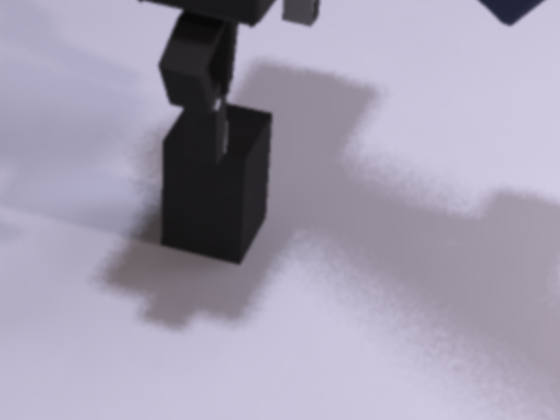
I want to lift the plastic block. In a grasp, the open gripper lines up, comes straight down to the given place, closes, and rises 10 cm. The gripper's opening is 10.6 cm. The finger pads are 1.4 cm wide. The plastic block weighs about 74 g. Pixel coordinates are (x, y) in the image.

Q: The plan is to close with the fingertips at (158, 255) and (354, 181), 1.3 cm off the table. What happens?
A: It slips out as the fingers close.
